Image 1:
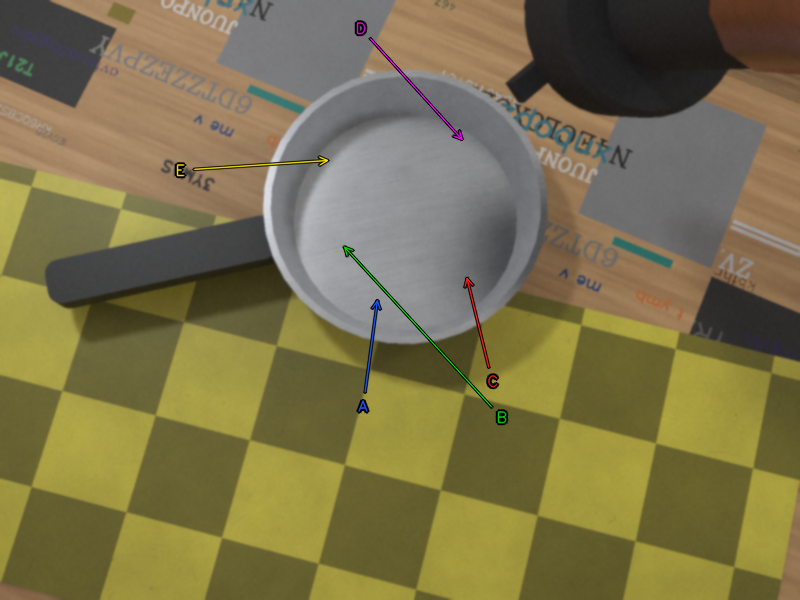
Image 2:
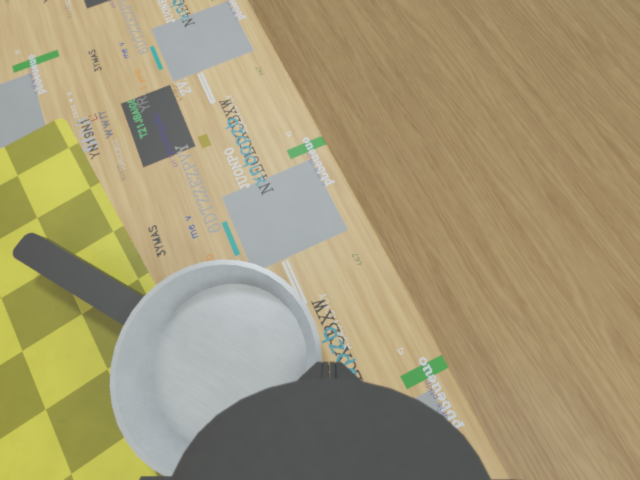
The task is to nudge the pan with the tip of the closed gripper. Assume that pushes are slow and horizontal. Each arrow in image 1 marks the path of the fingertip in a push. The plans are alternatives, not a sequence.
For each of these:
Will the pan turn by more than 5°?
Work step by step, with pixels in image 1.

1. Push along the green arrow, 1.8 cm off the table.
Center of mass: (387, 220)
Path: (491, 407) to (344, 247)
Looking along the push, its line passes 2.6 cm left of the center of mass.
Pushing on the left turns it clockwise.
Answer: Yes.

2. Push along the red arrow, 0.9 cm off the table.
Center of mass: (387, 220)
Path: (488, 367) to (467, 278)
Looking along the push, its line passes 3.2 cm right of the center of mass.
Pushing on the right turns it counterclockwise.
Answer: Yes.
